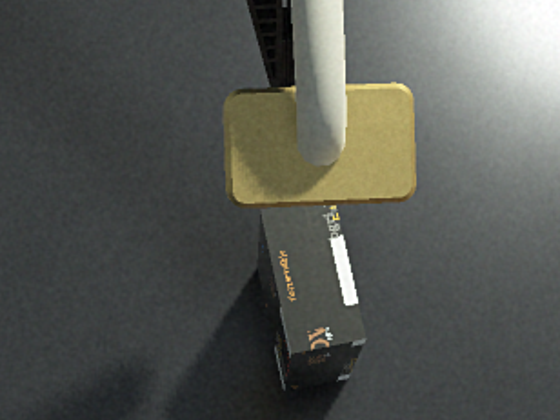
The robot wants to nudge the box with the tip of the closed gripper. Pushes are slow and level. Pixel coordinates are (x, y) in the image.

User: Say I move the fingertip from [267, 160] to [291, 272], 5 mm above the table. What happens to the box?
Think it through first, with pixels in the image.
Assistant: In the image, it goes mostly down.
The center of mass is at [307, 299]. Projected to the push's height, it's at [302, 320].
The push's line passes through the center of mass.
Pushing down, through the center of mass, slides it with almost no turn.
Answer: It slides along with almost no turn.
